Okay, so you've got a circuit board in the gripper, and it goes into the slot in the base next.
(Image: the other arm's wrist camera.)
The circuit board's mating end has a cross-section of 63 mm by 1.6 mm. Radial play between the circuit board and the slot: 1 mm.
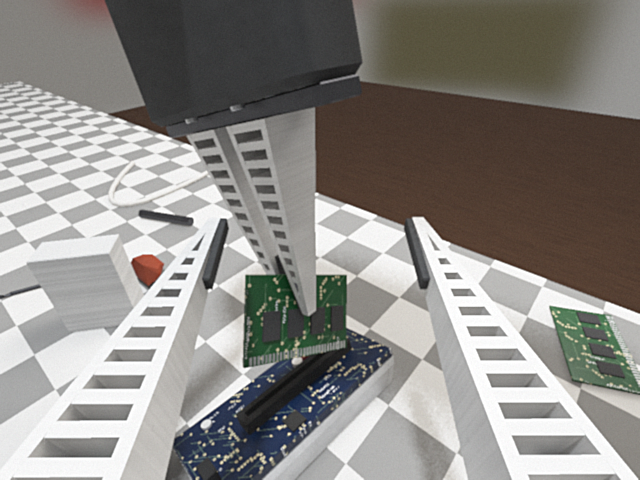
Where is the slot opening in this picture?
(297, 373)

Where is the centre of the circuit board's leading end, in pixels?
(300, 356)

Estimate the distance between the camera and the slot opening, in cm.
20.4 cm

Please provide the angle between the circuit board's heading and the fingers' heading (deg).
30

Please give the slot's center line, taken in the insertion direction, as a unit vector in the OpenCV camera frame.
[0.22, 0.90, 0.38]

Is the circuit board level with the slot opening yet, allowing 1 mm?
no

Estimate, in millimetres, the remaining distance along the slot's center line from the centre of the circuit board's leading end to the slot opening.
20.2 mm

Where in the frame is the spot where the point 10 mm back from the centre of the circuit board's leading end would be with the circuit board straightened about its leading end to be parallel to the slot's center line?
(295, 339)

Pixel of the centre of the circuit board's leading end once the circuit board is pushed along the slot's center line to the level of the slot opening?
(310, 388)

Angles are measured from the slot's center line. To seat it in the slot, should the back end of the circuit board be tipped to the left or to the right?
left

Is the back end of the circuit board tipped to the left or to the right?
right

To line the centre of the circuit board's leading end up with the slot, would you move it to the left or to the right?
left

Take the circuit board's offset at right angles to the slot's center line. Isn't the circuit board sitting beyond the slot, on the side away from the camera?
No

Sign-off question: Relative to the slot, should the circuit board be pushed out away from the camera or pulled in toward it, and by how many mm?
Out away from the camera, 13.3 mm

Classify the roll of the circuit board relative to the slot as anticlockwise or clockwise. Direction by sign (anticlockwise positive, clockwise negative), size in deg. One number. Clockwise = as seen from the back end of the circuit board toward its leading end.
+5

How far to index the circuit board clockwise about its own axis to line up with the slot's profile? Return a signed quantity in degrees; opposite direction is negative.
+5

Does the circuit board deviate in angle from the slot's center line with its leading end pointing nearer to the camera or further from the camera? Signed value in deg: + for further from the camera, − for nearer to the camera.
-24
